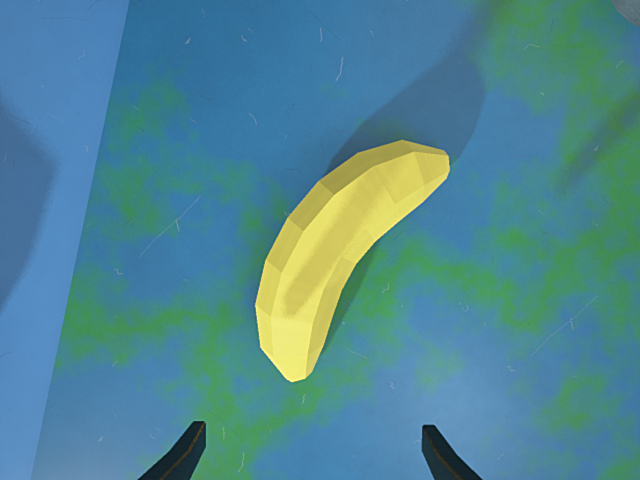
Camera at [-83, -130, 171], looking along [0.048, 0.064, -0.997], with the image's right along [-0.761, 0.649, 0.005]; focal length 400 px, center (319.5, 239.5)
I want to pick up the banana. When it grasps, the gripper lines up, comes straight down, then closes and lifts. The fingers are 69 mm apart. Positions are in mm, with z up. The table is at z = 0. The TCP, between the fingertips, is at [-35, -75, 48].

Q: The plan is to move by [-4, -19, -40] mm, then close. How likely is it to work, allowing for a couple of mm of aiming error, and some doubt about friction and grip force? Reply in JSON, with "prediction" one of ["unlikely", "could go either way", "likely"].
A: {"prediction": "likely"}
